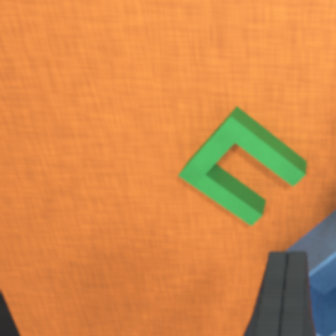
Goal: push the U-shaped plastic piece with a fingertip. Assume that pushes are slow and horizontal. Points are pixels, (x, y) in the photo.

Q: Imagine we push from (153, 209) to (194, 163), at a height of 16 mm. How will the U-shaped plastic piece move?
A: It slides, and turns clockwise by about 20° (seen from above).
